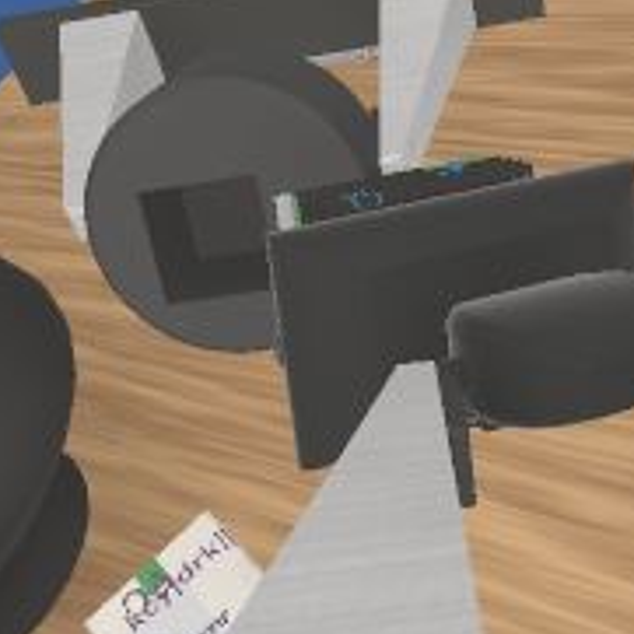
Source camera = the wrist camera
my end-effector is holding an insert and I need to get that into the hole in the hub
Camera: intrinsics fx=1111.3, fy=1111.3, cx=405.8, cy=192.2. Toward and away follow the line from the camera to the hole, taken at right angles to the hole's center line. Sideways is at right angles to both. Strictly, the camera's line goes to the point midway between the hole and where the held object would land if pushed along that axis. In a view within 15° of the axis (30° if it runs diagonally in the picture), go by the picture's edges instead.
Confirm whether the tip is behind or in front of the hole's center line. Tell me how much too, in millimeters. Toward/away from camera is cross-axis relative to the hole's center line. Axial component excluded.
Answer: 16.2 mm in front
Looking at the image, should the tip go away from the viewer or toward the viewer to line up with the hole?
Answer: Away
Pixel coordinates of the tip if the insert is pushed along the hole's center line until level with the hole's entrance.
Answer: x=355, y=214
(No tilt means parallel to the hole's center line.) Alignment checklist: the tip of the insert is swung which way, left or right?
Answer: left
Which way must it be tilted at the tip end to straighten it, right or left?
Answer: right
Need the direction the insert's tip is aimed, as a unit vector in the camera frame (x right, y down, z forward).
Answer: [-0.43, -0.12, 0.89]
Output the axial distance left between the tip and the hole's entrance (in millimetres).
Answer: 15.8
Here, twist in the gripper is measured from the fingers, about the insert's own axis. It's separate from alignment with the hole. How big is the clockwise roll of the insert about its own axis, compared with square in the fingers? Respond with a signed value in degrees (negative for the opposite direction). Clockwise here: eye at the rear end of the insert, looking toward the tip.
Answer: 0
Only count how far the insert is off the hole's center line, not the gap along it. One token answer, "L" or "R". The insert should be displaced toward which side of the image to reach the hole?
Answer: L
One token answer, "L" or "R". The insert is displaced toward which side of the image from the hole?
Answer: R
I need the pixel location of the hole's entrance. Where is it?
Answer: x=210, y=240
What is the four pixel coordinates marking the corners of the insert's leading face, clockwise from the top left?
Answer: x=276, y=198, x=393, y=175, x=407, y=294, x=293, y=322
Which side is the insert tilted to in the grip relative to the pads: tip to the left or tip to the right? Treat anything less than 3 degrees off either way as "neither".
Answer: Left
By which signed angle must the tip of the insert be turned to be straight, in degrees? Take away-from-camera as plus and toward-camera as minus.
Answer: -23°
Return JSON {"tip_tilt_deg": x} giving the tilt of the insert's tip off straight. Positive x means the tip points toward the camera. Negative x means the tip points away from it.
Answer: {"tip_tilt_deg": -23}
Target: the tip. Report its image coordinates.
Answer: x=344, y=247
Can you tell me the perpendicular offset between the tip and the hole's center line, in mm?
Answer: 25.3
